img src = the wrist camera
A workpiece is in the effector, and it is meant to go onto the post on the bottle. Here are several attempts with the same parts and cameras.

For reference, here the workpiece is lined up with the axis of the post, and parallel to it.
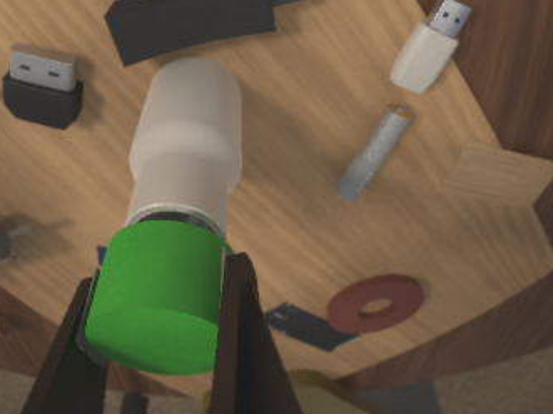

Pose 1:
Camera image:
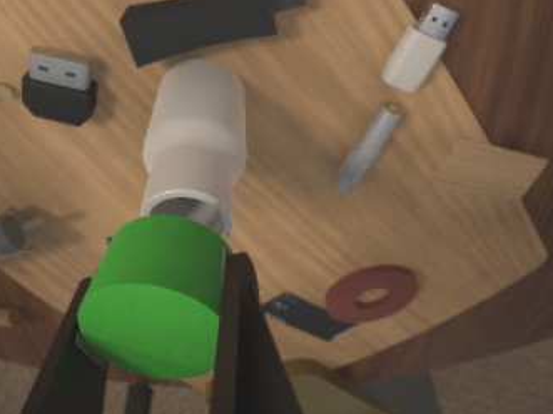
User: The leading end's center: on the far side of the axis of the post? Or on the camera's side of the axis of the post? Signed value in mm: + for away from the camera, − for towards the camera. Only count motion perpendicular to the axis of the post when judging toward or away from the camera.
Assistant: -5.7
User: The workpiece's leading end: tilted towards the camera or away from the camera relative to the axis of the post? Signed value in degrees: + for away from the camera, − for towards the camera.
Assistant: +10.6
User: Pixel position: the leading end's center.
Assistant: (172, 265)
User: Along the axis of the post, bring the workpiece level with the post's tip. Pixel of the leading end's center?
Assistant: (179, 208)
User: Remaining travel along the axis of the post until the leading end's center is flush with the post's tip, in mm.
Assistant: 19.9 mm

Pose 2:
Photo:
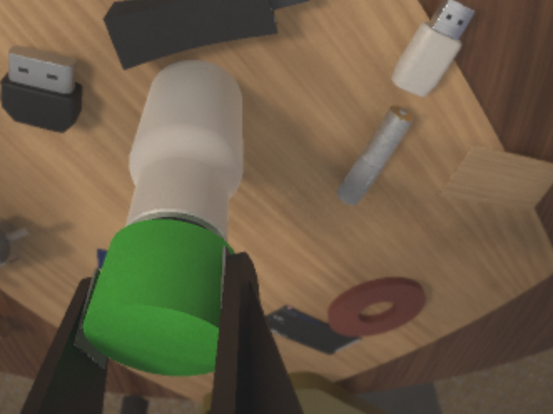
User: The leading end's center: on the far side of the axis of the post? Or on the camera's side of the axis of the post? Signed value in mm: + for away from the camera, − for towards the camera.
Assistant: 0.0
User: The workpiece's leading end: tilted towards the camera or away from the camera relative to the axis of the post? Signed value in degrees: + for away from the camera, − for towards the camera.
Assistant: +0.6
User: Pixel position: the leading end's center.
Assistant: (173, 262)
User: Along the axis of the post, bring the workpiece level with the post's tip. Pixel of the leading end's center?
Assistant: (175, 245)
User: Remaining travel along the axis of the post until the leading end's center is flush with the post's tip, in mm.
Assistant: 5.5 mm

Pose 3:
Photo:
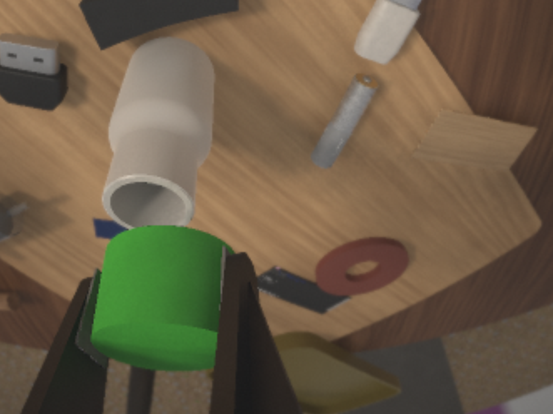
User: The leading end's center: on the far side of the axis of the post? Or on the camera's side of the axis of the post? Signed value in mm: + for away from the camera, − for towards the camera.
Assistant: -5.9
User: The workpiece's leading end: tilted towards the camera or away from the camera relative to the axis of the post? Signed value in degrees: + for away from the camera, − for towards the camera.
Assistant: -3.5
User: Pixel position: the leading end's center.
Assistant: (171, 260)
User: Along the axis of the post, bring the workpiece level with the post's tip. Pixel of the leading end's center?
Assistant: (177, 198)
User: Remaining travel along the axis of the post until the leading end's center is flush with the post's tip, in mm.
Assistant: 20.8 mm

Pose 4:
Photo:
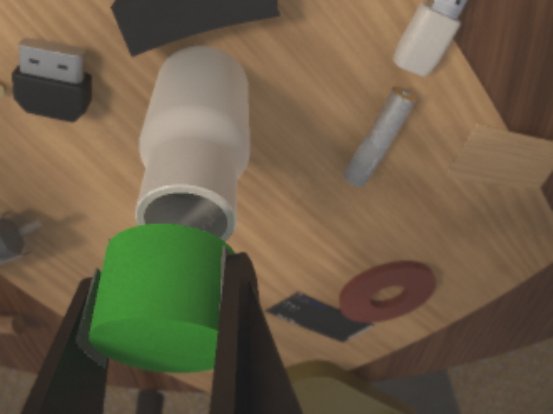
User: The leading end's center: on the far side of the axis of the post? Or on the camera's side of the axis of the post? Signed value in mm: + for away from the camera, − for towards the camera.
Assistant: +2.2
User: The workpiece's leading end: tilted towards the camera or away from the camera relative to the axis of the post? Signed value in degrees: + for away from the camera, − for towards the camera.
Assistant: -4.9
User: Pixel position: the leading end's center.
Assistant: (171, 260)
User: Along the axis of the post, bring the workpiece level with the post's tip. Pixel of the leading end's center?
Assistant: (176, 226)
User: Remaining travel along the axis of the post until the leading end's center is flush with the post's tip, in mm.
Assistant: 11.8 mm

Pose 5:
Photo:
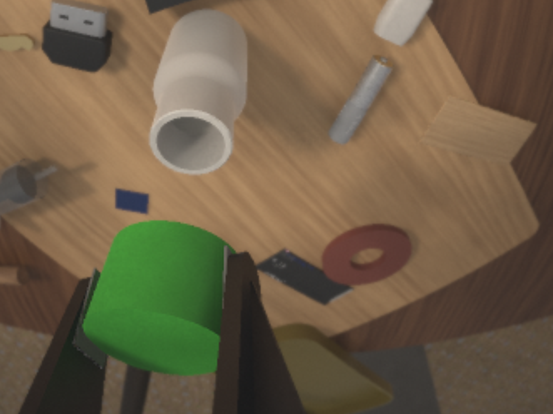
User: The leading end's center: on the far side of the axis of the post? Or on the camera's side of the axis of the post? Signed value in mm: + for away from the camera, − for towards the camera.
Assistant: +1.9
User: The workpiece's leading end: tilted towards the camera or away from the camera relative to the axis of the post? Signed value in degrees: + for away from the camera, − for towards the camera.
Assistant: -1.8
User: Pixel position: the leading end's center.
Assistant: (175, 261)
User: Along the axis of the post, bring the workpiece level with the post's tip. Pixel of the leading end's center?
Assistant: (193, 150)
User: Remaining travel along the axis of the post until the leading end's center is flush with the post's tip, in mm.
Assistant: 44.1 mm

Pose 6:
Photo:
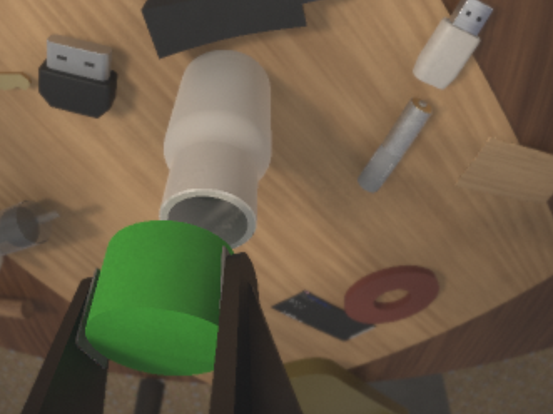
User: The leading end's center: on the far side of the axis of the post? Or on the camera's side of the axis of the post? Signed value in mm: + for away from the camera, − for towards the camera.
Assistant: -1.1
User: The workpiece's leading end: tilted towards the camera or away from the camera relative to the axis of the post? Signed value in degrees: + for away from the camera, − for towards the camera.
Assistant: +1.5
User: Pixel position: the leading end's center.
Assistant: (171, 262)
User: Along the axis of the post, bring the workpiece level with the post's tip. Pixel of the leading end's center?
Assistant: (180, 216)
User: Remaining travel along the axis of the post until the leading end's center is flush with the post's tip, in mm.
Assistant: 15.7 mm

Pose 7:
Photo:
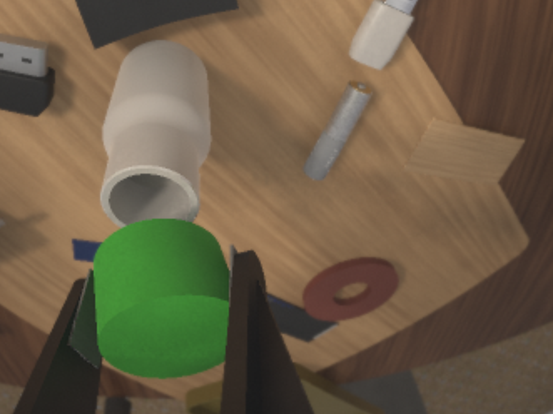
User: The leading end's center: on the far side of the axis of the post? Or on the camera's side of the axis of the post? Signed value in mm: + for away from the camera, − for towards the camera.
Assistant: +6.1
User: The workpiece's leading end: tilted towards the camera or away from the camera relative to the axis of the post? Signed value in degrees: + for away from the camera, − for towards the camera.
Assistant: +5.4
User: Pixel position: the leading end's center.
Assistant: (158, 264)
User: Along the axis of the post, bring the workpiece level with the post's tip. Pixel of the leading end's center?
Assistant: (161, 221)
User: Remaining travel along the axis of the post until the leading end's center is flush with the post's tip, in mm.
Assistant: 15.4 mm
